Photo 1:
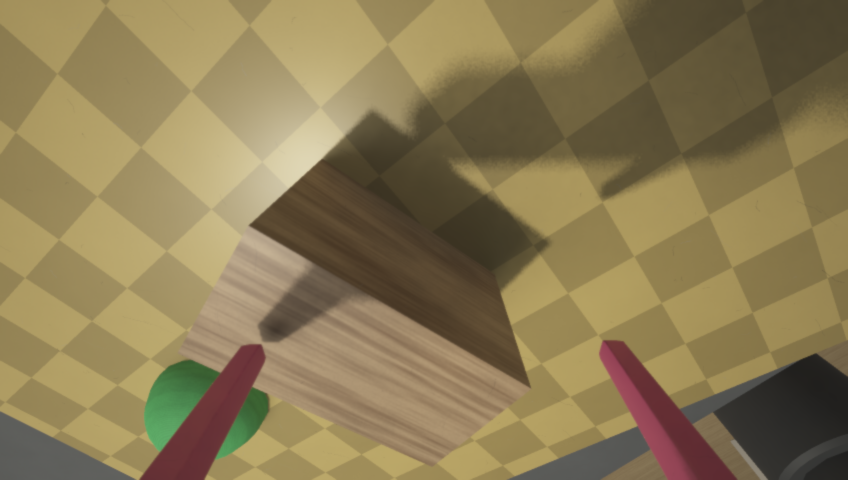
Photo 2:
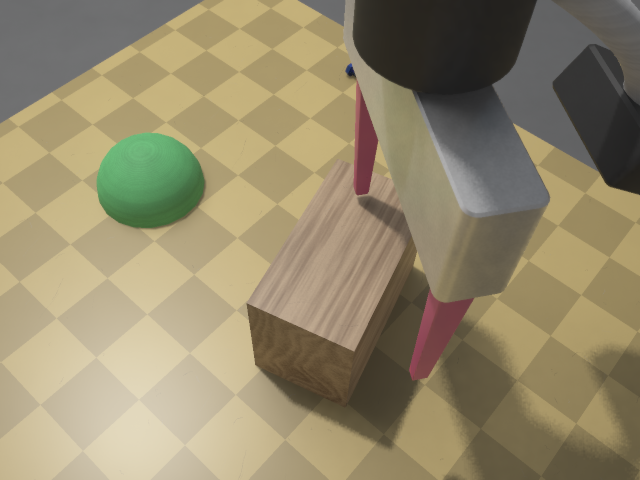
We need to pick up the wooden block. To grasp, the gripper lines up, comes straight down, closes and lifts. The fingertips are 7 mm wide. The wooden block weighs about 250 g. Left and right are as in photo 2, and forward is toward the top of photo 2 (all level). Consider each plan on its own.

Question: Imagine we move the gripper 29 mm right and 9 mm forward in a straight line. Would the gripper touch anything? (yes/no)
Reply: no

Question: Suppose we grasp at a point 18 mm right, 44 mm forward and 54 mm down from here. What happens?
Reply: It slips out as the fingers close.

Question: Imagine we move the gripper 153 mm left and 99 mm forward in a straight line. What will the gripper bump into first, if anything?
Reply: Nothing

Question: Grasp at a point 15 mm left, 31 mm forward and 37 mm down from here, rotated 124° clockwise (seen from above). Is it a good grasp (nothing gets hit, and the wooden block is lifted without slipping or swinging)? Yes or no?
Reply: Yes

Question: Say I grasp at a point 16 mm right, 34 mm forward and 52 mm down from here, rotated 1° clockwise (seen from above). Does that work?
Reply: No

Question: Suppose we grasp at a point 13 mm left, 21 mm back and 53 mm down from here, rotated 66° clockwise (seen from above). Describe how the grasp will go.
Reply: It slips out as the fingers close.

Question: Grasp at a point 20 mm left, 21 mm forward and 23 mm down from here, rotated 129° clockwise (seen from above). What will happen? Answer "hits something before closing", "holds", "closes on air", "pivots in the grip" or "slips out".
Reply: holds

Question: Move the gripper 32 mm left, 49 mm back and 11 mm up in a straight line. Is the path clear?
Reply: Yes.

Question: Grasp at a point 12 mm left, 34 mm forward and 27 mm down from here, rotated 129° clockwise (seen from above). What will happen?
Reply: It's held firmly, and lifts cleanly.

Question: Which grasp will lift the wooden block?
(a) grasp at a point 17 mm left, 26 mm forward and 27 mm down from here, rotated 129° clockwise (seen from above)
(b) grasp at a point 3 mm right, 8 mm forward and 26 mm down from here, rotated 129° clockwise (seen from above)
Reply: (a)

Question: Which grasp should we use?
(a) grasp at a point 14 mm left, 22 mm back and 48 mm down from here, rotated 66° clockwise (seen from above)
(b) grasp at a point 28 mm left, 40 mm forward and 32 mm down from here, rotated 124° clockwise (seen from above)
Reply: (b)

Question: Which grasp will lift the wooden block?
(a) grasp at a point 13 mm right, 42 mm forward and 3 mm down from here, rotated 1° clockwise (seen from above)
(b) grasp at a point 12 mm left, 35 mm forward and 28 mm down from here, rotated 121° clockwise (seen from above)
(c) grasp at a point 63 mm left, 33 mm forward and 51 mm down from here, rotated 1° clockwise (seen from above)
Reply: (b)
